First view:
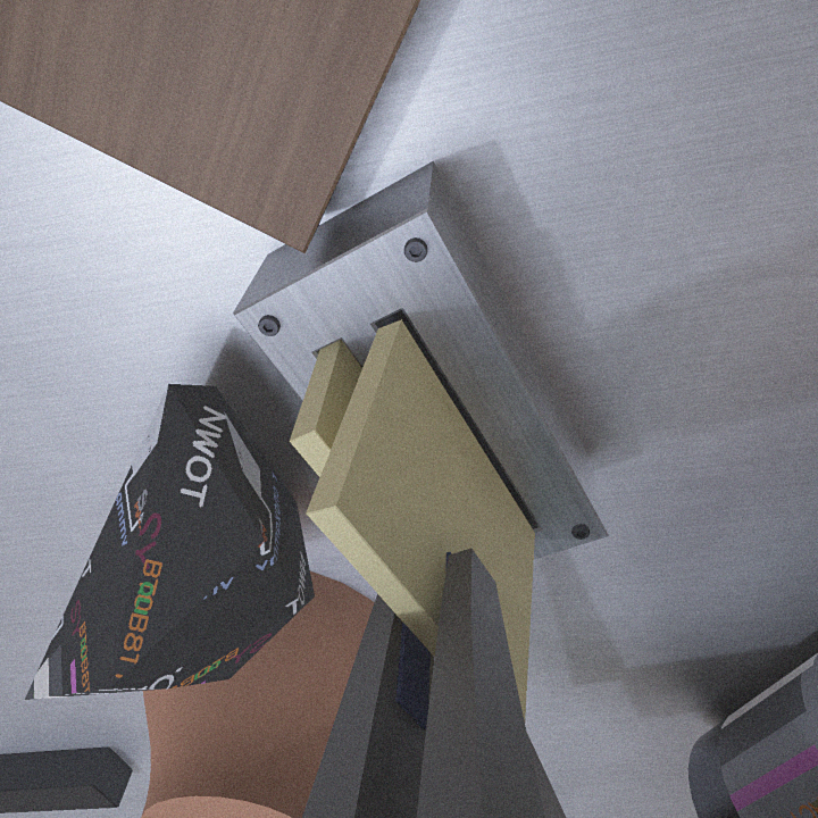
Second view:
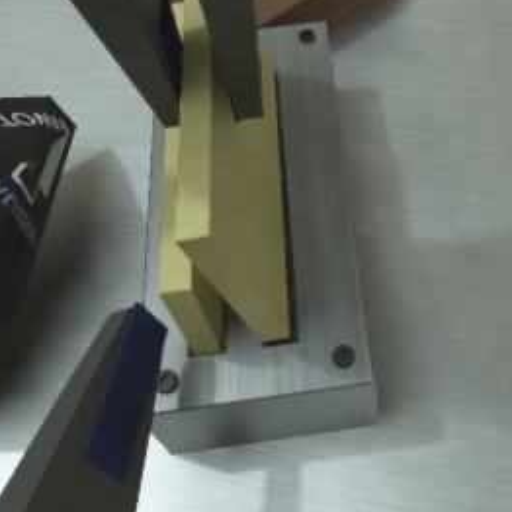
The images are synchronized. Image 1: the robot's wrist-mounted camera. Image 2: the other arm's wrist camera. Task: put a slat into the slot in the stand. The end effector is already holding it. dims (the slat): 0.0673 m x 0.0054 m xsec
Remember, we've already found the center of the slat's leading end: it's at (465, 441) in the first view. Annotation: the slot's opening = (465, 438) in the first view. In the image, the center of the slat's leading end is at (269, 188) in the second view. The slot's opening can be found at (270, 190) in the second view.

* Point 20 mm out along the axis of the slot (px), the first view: (466, 501)
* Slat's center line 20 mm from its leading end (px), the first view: (453, 510)
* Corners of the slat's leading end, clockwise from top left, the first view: (378, 328), (401, 319), (535, 532), (514, 536)
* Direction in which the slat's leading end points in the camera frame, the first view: [0.18, -0.65, 0.74]
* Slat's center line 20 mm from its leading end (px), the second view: (243, 142)
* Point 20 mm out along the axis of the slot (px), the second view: (258, 141)
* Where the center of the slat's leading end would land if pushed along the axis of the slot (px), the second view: (269, 190)
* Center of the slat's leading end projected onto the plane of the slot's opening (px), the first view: (465, 438)
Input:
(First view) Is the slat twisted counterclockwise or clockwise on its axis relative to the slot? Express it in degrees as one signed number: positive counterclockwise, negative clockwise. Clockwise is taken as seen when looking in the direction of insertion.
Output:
-0.9
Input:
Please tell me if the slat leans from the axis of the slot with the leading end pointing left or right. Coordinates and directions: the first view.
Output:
Right
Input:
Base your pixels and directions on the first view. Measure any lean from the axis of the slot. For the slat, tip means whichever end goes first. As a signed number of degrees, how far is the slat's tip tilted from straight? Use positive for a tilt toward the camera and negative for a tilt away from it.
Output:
+4.6°
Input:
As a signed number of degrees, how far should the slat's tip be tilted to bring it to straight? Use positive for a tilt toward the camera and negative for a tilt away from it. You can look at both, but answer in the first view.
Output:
-4.6°
